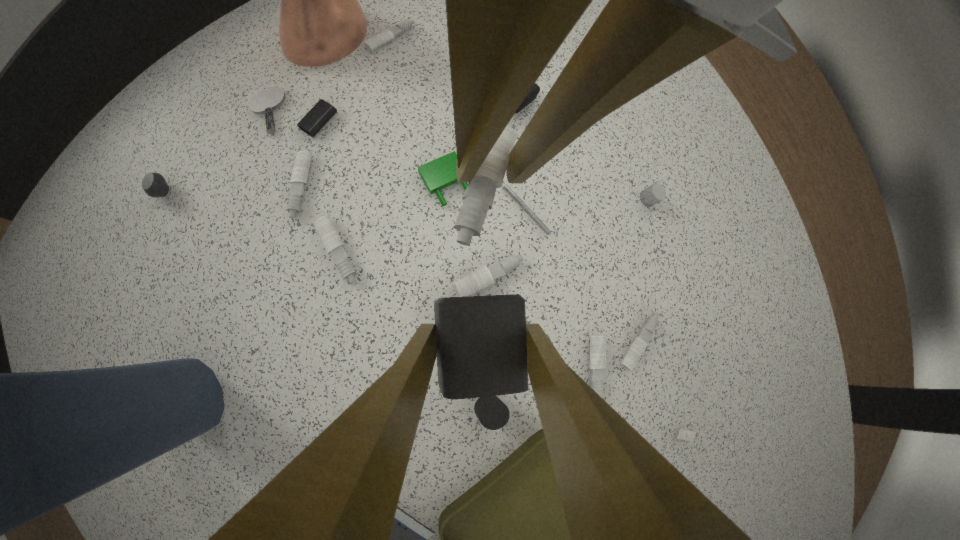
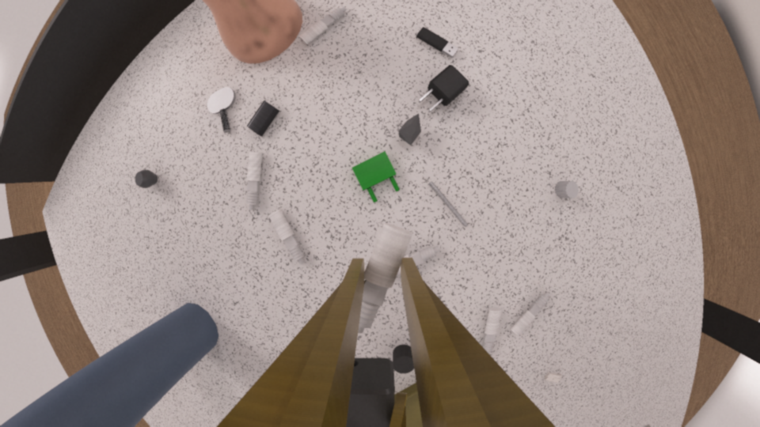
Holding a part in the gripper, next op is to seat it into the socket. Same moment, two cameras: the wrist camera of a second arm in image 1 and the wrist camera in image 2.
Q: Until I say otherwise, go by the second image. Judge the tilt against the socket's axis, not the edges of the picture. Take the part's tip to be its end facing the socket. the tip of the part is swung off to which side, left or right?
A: left
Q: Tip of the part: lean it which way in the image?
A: Right
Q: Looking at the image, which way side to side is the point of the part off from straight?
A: Left
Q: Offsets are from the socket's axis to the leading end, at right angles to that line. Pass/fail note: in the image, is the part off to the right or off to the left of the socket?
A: Off to the right
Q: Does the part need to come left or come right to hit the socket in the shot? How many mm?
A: Left, 3.7 mm
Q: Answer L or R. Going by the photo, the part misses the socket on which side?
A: R
